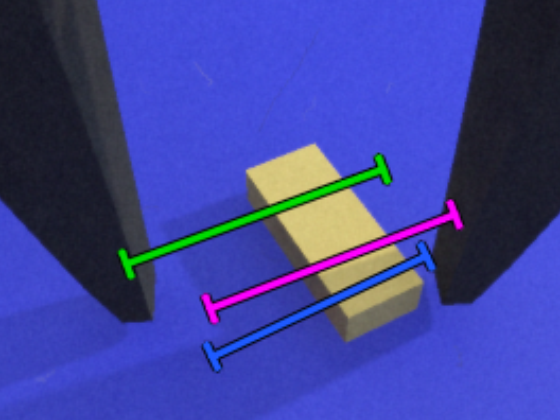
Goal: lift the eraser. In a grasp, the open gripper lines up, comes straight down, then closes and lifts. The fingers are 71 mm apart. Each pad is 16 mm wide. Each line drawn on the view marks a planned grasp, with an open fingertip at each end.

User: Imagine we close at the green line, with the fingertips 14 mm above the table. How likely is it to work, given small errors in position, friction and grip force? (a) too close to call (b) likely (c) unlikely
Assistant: c
